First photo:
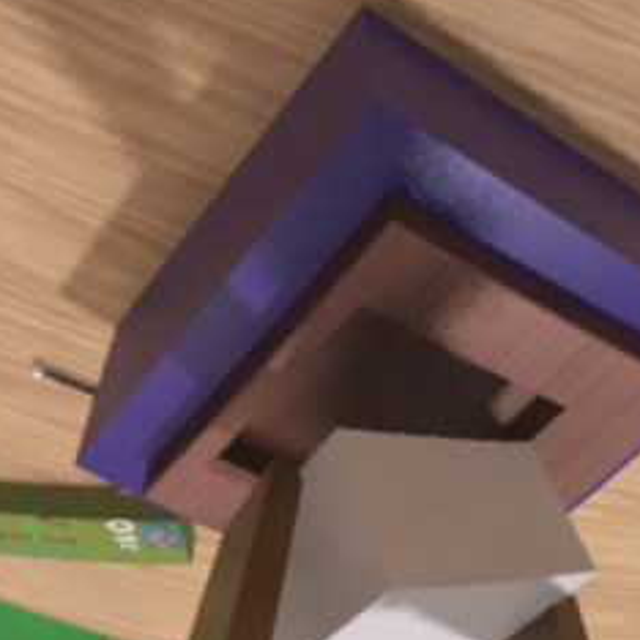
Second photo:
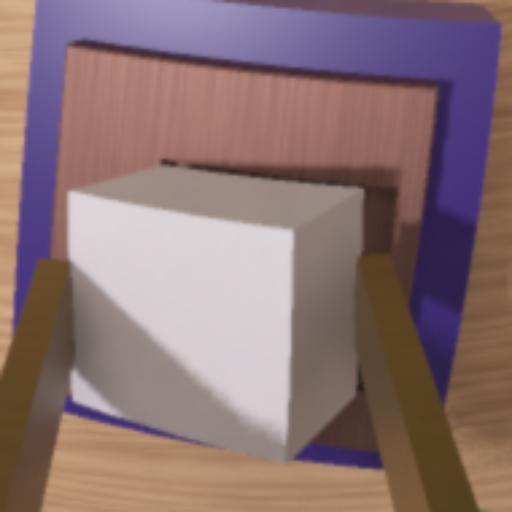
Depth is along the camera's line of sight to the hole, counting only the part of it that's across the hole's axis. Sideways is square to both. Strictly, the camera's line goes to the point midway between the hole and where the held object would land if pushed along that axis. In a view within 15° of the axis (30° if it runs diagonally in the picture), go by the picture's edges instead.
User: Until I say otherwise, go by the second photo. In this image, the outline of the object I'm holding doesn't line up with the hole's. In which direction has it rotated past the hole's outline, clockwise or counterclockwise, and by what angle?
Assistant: Counterclockwise, 6°.
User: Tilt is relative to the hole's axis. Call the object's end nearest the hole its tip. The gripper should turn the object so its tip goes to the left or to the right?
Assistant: So the tip goes to the left.
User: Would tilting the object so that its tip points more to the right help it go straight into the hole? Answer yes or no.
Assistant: no
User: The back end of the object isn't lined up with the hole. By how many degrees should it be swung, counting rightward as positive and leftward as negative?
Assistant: +18°
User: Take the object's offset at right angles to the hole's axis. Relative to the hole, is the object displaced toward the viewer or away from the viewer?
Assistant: Toward the viewer
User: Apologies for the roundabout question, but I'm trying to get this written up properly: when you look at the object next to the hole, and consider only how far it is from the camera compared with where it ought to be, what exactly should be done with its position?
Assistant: Move it farther from the camera
